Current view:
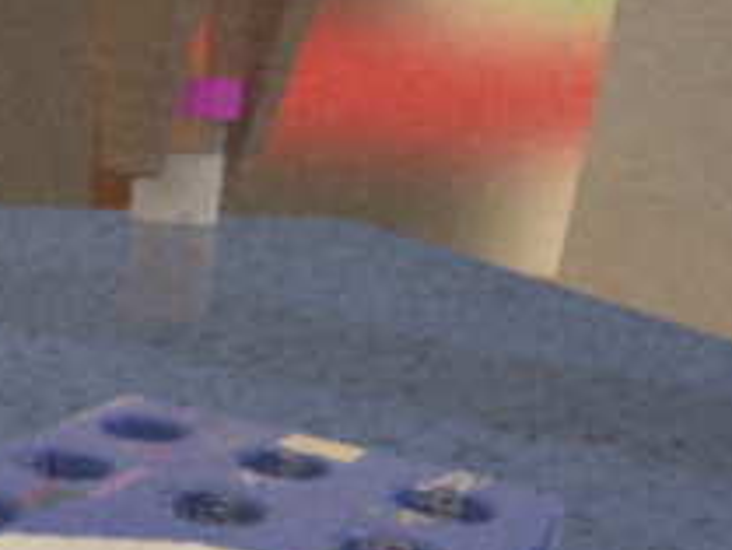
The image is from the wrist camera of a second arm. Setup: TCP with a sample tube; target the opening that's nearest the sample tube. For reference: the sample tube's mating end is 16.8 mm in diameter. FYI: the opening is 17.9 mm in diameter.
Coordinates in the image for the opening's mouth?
x=142, y=427
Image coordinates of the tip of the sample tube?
x=161, y=345
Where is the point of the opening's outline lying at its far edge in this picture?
x=144, y=415
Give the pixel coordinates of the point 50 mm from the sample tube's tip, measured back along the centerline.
x=185, y=90
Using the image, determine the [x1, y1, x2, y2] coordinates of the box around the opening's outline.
[100, 414, 185, 440]
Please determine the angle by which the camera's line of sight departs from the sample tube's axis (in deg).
78.6°
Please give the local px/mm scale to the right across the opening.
4.8
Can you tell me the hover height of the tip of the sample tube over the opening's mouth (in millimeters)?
17.3 mm
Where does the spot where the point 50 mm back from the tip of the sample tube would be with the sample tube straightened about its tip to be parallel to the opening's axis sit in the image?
x=188, y=91
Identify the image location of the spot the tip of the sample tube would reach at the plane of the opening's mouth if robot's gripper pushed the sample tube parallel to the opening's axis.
x=152, y=424
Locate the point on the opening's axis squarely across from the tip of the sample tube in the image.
x=150, y=346
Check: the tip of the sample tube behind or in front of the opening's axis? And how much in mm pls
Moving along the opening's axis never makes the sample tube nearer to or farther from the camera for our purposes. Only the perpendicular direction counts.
Can't tell exactly from this view: probably between 1.0 mm in front and 10.0 mm behind. A closer look or another angle would help.
